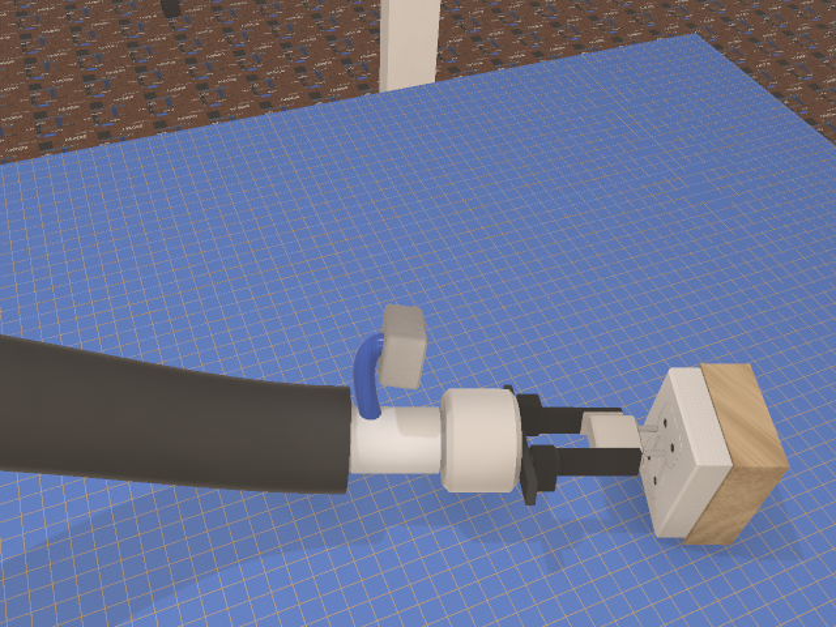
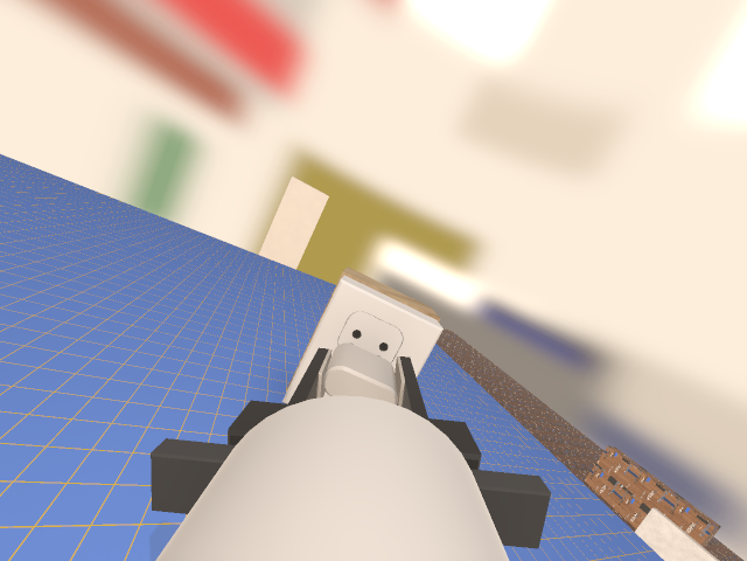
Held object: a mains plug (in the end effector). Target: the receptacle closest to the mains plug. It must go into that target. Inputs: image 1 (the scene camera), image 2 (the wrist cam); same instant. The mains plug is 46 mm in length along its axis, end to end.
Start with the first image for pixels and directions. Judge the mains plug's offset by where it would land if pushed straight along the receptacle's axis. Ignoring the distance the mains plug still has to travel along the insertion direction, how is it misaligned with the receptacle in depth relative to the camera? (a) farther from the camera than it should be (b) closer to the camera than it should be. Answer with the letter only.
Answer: a
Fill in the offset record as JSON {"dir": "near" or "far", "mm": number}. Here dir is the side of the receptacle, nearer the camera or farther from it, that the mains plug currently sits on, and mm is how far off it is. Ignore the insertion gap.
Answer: {"dir": "far", "mm": 6.3}
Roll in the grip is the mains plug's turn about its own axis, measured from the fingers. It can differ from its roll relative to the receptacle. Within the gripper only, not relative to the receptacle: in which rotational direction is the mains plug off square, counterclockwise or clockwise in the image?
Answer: Clockwise
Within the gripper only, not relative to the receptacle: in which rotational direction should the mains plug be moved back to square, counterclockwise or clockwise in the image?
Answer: Counterclockwise
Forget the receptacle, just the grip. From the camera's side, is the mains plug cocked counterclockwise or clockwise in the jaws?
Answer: clockwise
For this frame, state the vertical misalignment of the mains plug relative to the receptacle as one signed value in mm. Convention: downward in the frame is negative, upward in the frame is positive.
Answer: -3.6 mm
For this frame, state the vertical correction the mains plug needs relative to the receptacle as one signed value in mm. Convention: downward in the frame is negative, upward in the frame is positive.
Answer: +3.6 mm
